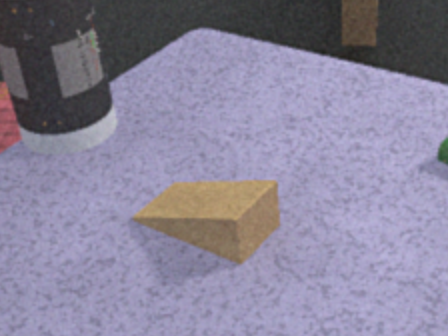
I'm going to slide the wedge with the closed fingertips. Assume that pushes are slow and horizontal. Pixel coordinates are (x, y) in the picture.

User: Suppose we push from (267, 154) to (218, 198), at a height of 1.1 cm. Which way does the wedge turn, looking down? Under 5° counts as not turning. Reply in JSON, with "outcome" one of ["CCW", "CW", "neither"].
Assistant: {"outcome": "CCW"}
